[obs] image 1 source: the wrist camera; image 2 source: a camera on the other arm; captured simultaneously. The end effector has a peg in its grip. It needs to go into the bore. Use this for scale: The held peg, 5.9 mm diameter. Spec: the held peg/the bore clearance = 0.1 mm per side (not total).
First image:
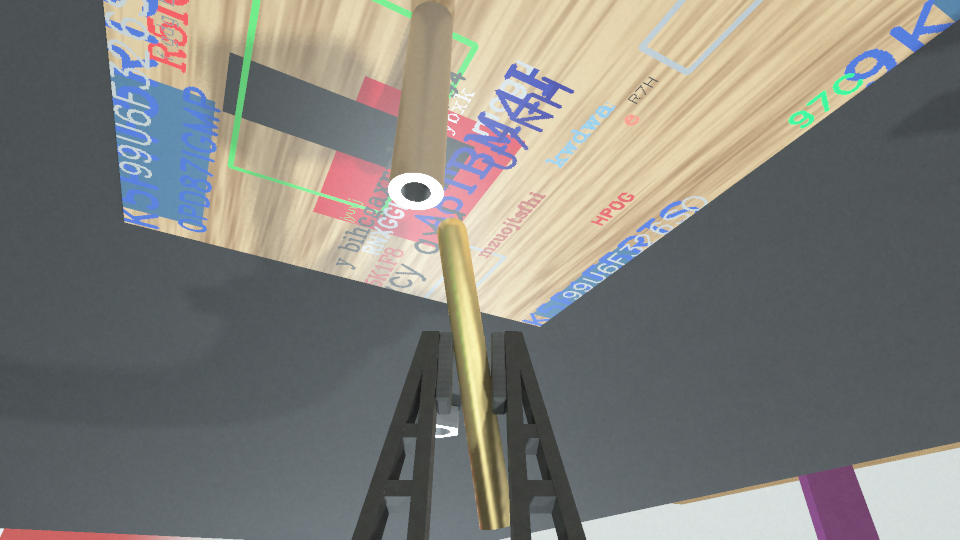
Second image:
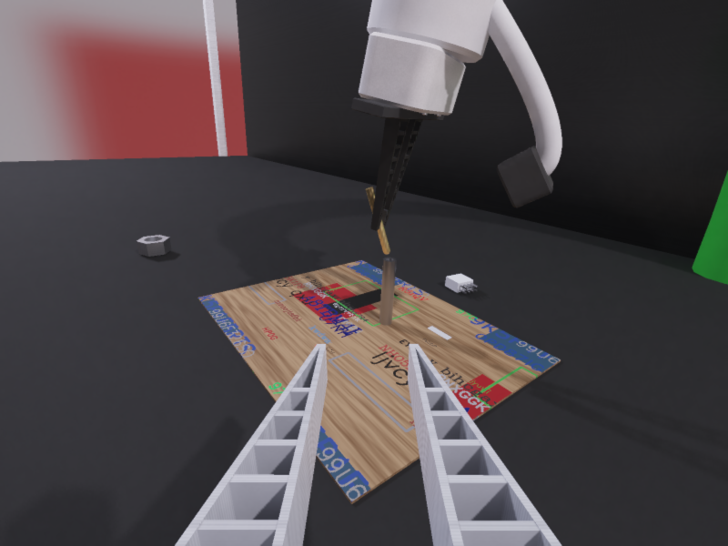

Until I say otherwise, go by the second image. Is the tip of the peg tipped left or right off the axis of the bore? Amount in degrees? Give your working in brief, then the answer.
Tip at (387, 253)
50 mm back along its center line: (371, 194)
If it were straight, that would be at (391, 192)
The difference has a component of 20.4 px left
At about 1.32 px/mm, that's 20.4 / 1.32 = 15.5 mm
Its back end leans asin(15.5 / 50) = 18° that way, so its tip points right
Answer: Right, 18°
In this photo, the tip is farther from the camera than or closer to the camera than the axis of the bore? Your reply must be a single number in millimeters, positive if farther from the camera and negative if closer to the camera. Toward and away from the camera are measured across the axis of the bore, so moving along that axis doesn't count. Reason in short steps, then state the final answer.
The second image: tip at (387, 253), bore at (390, 259)
The first image: tip at (450, 219), bore at (416, 192)
Let g be the gap along the axis, d the offset away from the second image's camera, and s the offset to the right in the second image
s ≈ -2.3 mm
In the second image it looks 4.3 mm out along the axis: 0.94 g + 0.34 d = 4.3
In the first image it looks 7.1 mm across the axis (right is positive): -0.87 d - 0.5 s = 7.1
Solving: g = 7.0 mm, d = -6.8 mm
Answer: -6.8
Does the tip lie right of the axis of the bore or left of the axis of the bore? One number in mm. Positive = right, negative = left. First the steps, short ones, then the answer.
Tip at (387, 253), bore at (390, 259)
Gap along the axis ≈ 7.1 mm
Pushed straight in, it lands at (387, 262)
Its miss has a component of 2.8 px left
Scale that way ≈ 1.21 px/mm
Offset = 2.8 / 1.21 = 2.3 mm
Answer: -2.3
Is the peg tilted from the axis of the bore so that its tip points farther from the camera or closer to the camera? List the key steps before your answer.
If it were straight, the peg would be seen about 71° from end-on
It's seen about 68° from end-on
Its back end leans 71 - 68 = 3° closer to the camera, so its tip points farther from the camera
Answer: Farther
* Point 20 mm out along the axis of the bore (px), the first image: (408, 275)
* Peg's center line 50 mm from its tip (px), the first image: (492, 492)
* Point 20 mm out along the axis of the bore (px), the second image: (391, 236)
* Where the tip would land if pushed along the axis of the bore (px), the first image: (451, 191)
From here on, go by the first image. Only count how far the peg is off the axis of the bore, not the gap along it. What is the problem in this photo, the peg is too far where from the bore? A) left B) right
B
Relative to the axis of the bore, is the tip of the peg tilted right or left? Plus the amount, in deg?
Left, 11°
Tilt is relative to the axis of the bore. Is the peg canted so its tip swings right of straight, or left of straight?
Left
